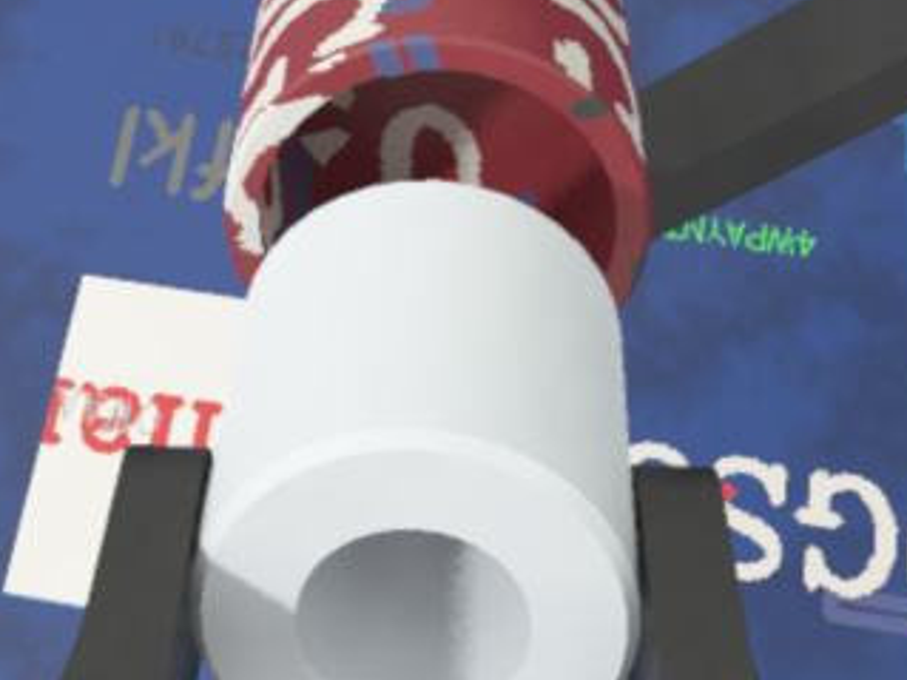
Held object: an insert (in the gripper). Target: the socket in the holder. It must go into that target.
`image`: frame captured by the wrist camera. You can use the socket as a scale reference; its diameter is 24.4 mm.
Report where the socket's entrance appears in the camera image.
(437, 224)
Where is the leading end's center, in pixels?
(430, 344)
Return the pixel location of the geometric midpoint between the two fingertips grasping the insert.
(419, 493)
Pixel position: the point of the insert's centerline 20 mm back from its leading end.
(415, 578)
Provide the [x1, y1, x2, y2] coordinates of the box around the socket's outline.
[258, 70, 616, 369]
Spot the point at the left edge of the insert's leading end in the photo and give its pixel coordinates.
(242, 335)
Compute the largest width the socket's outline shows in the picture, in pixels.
358 px
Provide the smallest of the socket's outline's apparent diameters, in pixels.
298 px
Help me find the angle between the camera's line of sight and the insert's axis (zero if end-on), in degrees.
38 deg
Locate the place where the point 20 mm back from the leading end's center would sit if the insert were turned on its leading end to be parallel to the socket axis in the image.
(423, 587)
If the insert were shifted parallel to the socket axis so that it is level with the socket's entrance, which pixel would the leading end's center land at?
(433, 248)
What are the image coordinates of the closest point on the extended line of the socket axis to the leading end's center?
(435, 318)
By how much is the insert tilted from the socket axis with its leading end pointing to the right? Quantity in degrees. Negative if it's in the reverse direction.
+1
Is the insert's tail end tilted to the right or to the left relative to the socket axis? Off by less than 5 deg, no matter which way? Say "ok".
ok
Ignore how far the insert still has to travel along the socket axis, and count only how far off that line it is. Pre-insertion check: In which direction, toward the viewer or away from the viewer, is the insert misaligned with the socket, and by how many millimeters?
Away from the viewer, 2.0 mm
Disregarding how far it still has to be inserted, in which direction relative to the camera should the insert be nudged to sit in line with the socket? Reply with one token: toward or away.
toward
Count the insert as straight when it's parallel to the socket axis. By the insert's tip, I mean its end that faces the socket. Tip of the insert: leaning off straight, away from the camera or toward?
Away
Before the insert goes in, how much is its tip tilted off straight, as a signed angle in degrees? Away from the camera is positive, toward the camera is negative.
+2°
